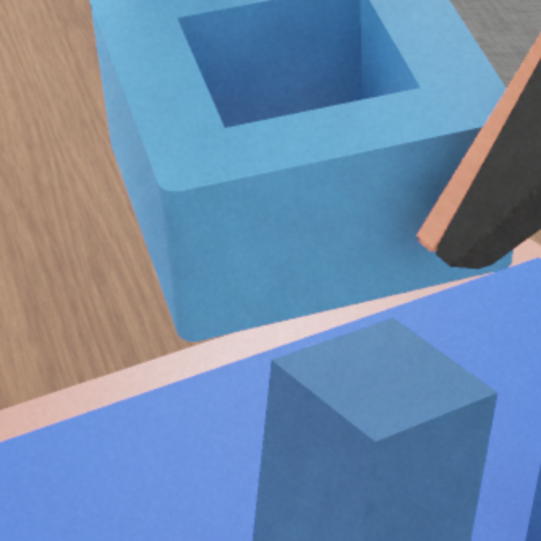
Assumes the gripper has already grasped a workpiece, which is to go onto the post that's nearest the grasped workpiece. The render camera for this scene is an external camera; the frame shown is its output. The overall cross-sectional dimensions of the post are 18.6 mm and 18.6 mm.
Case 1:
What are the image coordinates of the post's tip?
(384, 376)

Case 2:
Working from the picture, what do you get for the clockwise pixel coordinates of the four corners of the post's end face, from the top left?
(271, 359), (393, 317), (498, 392), (375, 441)

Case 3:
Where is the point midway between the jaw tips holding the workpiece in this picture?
(295, 124)

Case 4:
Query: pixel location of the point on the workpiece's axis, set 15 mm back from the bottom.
(297, 83)

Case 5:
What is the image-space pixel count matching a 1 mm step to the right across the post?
8.7

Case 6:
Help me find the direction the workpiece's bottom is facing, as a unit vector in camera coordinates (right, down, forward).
[0.01, 0.74, 0.67]

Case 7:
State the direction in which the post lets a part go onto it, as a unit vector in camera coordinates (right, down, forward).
[-0.12, 0.86, 0.50]

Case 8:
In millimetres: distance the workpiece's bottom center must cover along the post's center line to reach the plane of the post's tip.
25.1 mm

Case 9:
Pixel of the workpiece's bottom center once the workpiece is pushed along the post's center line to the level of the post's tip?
(282, 399)

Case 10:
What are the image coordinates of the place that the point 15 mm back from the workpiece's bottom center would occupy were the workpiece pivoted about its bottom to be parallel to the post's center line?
(318, 68)

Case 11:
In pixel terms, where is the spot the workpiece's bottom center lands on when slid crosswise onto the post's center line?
(412, 182)

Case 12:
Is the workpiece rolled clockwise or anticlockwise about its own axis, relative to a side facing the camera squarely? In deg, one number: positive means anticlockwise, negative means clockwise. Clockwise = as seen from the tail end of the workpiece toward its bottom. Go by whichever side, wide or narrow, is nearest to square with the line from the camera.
14.2

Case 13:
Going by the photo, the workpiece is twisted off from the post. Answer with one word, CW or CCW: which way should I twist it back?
CCW

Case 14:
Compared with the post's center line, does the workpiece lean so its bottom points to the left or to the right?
right

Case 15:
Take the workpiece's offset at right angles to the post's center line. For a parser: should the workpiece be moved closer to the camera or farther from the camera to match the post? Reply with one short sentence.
It should be moved farther from the camera.

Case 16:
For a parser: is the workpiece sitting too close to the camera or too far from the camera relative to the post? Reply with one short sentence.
It is too close to the camera.

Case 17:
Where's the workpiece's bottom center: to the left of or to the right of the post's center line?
left

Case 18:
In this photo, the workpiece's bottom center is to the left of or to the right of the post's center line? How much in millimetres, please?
left, 11.1 mm

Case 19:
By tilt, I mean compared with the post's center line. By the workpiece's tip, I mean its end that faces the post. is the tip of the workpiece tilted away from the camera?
yes

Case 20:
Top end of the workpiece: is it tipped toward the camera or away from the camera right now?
toward

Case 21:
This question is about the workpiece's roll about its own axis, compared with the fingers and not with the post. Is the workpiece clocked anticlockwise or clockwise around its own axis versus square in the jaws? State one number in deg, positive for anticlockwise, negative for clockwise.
-23.1
